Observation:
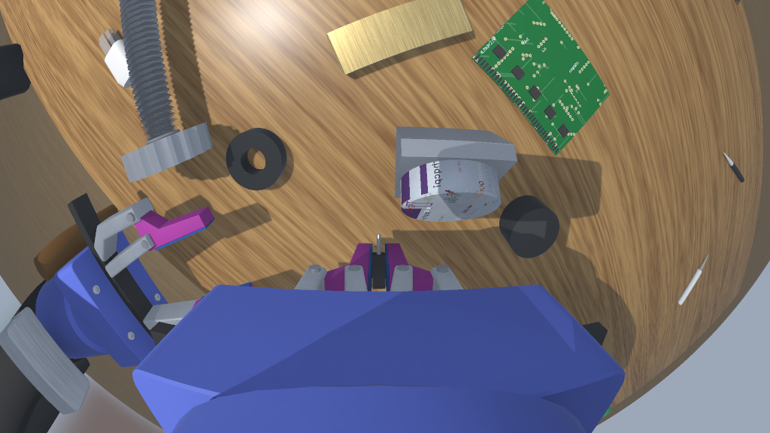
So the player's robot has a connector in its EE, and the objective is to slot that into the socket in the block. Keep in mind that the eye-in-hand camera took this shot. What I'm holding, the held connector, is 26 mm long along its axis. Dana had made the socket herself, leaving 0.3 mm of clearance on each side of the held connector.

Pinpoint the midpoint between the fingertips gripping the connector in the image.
(378, 253)
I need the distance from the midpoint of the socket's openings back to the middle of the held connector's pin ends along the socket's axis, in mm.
8.1 mm
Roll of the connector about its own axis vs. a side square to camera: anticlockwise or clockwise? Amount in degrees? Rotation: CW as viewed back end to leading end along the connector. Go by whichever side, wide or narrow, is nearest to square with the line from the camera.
Unclear from this view: probably between 7 degrees clockwise and 25 degrees anticlockwise. I'd look again from closer, or from another side.
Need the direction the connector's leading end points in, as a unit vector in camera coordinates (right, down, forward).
[0.00, -1.00, -0.02]
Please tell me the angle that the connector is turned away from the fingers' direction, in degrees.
77 degrees
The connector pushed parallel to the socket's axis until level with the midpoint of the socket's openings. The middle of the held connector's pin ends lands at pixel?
(378, 218)
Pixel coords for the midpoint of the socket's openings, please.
(427, 209)
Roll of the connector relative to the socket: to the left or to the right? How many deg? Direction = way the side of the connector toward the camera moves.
Unclear from this view: probably between 22 degrees left and 10 degrees right. A closer look or another angle would help.
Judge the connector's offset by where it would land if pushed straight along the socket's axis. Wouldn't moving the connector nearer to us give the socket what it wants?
Yes
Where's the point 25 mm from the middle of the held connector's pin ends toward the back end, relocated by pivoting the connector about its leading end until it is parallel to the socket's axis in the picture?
(378, 286)
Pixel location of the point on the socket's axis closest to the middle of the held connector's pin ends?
(428, 227)
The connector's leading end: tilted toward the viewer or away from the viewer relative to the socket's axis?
Toward
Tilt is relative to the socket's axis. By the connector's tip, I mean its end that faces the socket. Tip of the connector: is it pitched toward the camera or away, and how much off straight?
Toward, 17°
